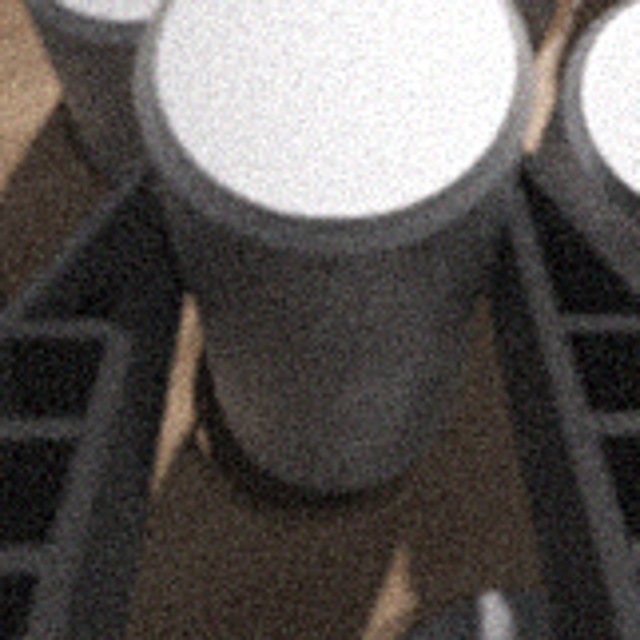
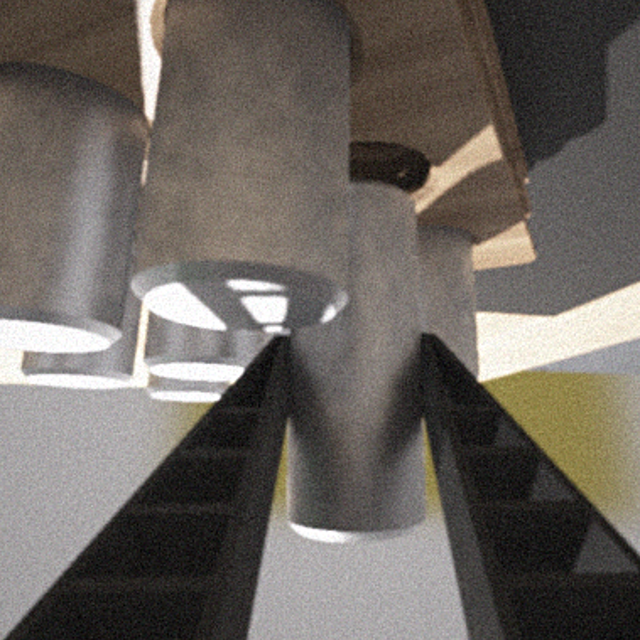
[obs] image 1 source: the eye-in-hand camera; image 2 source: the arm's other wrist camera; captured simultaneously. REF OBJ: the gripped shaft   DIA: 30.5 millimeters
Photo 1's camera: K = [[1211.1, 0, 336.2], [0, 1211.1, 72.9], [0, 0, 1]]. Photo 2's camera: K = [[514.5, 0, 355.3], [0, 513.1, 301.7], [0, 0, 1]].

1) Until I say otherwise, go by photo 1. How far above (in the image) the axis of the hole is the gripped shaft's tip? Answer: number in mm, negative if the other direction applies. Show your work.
Tip at (337, 371), hole at (308, 384)
Gap along the axis ≈ 5.3 mm
Pushed straight in, it lands at (336, 381)
Its miss has a component of 3.5 px up in the image
Scale that way ≈ 7.65 px/mm
Offset = 3.5 / 7.65 = 0.5 mm
Answer: +0.5
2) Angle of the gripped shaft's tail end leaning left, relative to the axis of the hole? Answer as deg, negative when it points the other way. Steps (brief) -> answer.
Tip at (337, 371)
50 mm back along its center line: (335, 202)
If it were straight, that would be at (342, 245)
The difference has a component of 7.2 px left
At about 10.88 px/mm, that's 7.2 / 10.88 = 0.7 mm
Its tail end leans asin(0.7 / 50) = 1° that way, so its tip points right
Answer: +1
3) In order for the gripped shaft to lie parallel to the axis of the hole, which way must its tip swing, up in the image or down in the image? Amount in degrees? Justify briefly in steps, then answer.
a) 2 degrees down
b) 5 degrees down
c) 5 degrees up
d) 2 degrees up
Tip at (337, 371)
50 mm back along its center line: (335, 202)
If it were straight, that would be at (342, 245)
The difference has a component of 44.0 px up in the image
At about 10.33 px/mm, that's 44.0 / 10.33 = 4.3 mm
Its tail end leans asin(4.3 / 50) = 5° that way, so its tip points down in the image
Answer: c
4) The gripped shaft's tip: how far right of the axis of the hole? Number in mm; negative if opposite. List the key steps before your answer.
Tip at (337, 371), hole at (308, 384)
Gap along the axis ≈ 5.3 mm
Pushed straight in, it lands at (336, 381)
Its miss has a component of 28.4 px right
Scale that way ≈ 7.59 px/mm
Offset = 28.4 / 7.59 = 3.7 mm
Answer: +3.7
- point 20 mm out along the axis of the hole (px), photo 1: (306, 346)
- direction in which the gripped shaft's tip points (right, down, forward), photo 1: [0.00, 0.52, 0.85]
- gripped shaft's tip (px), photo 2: (353, 201)
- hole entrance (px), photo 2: (369, 181)
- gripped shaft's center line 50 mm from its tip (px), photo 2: (355, 407)
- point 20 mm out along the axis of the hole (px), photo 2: (369, 256)
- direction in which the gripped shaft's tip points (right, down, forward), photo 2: [-0.01, -0.98, 0.20]
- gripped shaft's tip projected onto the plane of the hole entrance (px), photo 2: (354, 182)
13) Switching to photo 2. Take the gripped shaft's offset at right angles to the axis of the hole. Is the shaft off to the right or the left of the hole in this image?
The left
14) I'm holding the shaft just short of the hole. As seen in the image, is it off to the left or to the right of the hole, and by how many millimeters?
To the left, 3.7 mm
